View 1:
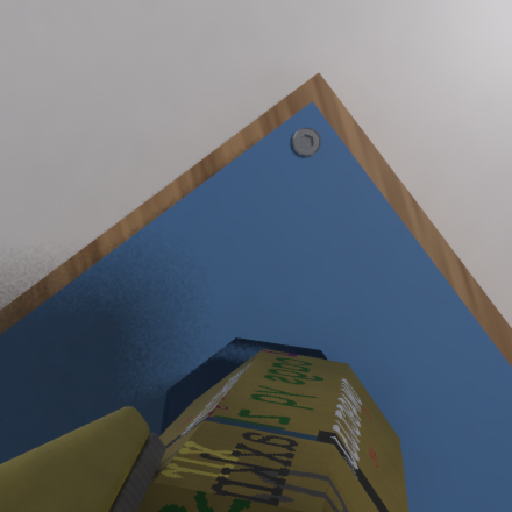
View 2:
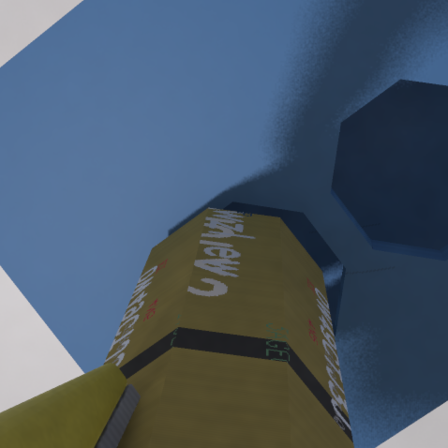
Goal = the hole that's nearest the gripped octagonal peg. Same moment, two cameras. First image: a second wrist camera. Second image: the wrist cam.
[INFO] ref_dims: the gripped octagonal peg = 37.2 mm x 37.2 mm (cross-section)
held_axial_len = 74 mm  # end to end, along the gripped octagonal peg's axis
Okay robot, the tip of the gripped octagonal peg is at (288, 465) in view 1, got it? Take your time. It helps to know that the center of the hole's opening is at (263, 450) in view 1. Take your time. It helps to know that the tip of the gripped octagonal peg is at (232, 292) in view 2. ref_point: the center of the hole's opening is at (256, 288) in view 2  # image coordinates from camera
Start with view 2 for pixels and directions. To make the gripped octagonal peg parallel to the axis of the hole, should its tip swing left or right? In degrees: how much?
right, 5 degrees
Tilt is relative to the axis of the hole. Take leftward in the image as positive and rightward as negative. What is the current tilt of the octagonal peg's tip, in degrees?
5°
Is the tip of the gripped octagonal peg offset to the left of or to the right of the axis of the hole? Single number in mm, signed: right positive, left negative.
-5
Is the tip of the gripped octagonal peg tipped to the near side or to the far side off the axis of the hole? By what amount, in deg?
near side, 4 degrees
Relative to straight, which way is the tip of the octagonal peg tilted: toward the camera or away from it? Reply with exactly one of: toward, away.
toward
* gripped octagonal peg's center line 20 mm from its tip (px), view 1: (275, 505)
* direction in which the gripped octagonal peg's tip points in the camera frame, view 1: [0.07, 0.18, 0.98]
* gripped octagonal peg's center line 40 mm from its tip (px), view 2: (219, 417)
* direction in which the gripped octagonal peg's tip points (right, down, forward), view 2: [0.01, -0.18, 0.98]
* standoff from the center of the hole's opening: 4 mm
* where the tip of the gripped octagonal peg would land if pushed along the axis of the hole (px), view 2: (235, 284)
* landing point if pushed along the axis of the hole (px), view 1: (289, 455)
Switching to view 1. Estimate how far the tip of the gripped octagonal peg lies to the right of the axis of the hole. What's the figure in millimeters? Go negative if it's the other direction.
+5
